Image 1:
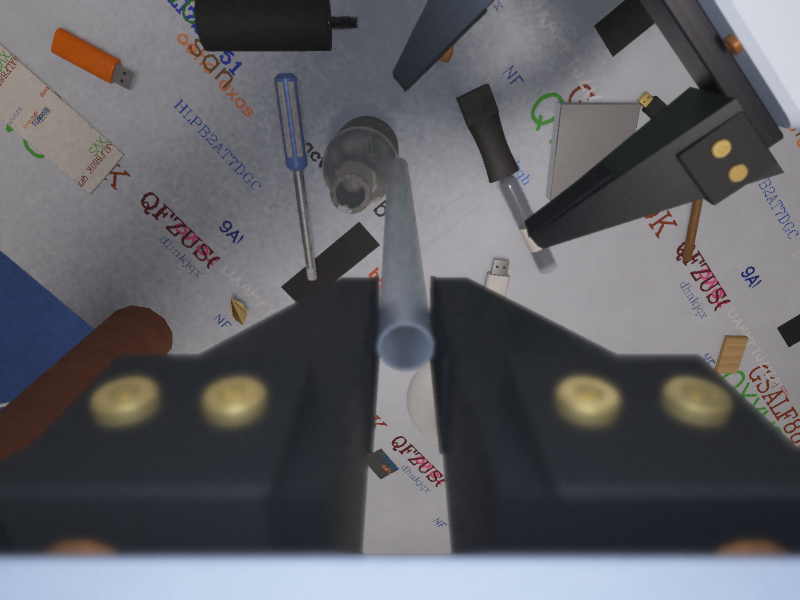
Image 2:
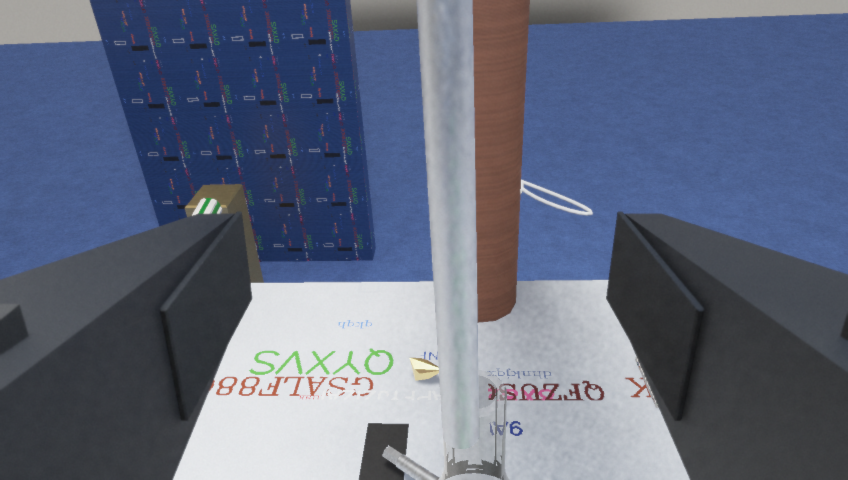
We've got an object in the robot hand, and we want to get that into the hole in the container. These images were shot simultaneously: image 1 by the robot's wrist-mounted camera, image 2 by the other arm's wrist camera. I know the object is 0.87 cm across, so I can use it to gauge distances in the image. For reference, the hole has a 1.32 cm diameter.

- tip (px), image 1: (398, 167)
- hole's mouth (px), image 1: (350, 193)
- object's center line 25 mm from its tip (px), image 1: (398, 179)
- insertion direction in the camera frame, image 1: [-0.01, -0.40, 0.92]
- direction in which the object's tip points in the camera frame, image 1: [-0.01, -0.41, 0.91]
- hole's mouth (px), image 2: (473, 391)
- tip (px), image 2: (461, 434)
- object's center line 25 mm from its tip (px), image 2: (457, 354)
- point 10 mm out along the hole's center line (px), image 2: (473, 364)
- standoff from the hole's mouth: 11 mm
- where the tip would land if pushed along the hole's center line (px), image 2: (461, 464)
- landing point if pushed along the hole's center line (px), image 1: (398, 163)

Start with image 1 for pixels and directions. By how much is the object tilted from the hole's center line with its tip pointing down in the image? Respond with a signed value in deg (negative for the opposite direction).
-1

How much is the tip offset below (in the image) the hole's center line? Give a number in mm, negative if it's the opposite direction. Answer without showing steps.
-13

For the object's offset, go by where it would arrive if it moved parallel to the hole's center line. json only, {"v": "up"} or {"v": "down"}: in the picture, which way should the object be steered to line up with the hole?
{"v": "down"}

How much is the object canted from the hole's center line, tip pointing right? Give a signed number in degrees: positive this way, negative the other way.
0
